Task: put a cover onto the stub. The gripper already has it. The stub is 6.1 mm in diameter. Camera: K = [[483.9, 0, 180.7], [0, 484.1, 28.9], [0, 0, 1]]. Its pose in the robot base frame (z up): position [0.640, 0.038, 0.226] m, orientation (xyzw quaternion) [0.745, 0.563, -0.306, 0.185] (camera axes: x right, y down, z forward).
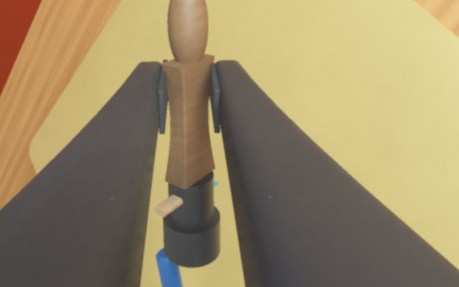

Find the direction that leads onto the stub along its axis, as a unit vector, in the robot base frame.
[0.89, -0.30, -0.34]
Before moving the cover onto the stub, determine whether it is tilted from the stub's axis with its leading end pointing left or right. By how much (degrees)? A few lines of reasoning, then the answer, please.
Leading end at (192,248)
50 mm back along its center line: (188,77)
If it were straight, that would be at (160,80)
The difference has a component of 28.4 px right
At about 3.92 px/mm, that's 28.4 / 3.92 = 7.2 mm
Its back end leans asin(7.2 / 50) = 8° that way, so its leading end points left
=> 8 degrees left
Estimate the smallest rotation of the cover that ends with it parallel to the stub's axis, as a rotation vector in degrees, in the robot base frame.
[4, 5, 6]
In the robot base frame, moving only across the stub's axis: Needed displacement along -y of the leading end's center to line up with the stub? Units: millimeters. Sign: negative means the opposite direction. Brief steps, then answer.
Move right ≈ -7.4 mm, along [-0.03, 0.71, -0.70]
Move farther from the camera ≈ 3.2 mm, along [-0.46, -0.64, -0.62]
y: -7.4 × 0.71 + 3.2 × -0.64 = -7.3 mm
=> +7.3
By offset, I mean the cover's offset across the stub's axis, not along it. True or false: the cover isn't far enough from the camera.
True
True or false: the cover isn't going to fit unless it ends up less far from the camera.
False
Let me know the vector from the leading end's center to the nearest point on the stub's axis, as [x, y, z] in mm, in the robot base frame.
[-1.2, -7.3, 3.3]
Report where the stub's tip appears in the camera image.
(165,252)
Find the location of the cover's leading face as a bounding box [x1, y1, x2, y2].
[163, 231, 220, 268]
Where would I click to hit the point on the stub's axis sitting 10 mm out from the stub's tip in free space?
(159,221)
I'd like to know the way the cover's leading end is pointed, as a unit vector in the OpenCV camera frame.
[0.02, 0.97, 0.22]
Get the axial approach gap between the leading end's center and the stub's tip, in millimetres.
1.5
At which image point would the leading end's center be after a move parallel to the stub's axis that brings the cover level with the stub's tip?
(193,253)
